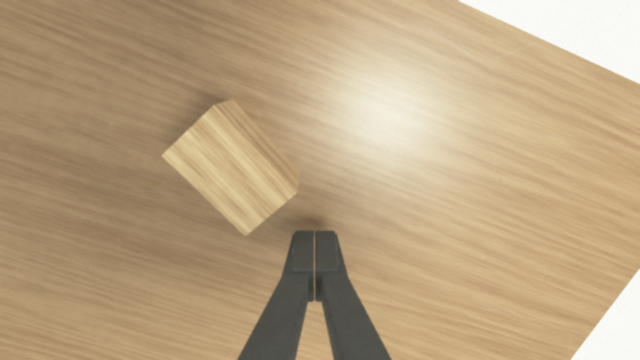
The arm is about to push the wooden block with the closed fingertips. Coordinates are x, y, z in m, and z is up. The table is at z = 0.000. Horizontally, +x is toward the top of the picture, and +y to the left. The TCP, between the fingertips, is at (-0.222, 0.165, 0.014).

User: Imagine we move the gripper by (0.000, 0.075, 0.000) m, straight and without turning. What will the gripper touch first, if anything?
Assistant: Nothing

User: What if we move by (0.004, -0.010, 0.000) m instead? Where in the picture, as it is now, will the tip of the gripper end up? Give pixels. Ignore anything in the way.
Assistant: (341, 235)
